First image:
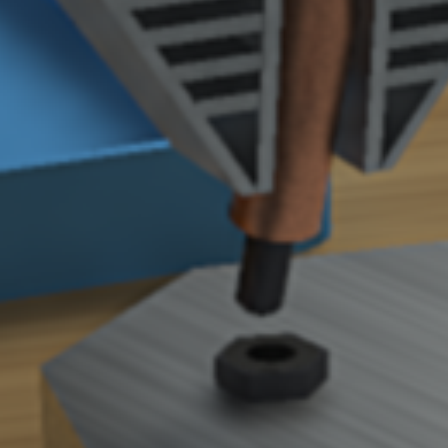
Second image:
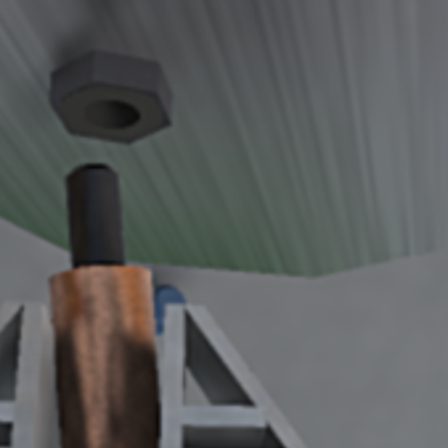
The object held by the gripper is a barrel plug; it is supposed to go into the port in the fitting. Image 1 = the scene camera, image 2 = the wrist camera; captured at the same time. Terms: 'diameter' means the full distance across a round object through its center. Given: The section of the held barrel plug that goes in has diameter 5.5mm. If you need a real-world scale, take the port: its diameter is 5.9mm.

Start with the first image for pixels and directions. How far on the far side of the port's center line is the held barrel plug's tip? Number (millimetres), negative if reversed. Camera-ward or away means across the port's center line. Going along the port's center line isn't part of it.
-1.2
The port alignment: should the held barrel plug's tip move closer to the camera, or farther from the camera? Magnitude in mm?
farther, 1.2 mm
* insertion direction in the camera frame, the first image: [0.01, 0.91, 0.41]
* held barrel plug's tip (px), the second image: (91, 169)
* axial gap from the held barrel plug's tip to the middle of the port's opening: 5.9 mm
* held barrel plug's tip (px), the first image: (257, 307)
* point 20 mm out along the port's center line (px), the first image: (268, 182)
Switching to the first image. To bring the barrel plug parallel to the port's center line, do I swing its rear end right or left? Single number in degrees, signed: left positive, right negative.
10
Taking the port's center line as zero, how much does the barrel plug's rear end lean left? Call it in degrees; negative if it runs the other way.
-10
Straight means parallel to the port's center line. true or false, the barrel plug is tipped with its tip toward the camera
false
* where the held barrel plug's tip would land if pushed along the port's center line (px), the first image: (258, 357)
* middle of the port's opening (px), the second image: (111, 114)
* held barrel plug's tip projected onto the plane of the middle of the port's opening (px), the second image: (94, 116)
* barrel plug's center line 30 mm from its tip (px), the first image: (302, 59)
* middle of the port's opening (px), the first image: (271, 353)
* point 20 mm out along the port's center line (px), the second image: (103, 299)
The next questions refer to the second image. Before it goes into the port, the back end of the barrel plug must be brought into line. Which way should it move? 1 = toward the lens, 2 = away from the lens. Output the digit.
1
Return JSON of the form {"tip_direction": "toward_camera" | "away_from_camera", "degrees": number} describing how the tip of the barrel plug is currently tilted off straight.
{"tip_direction": "toward_camera", "degrees": 10}
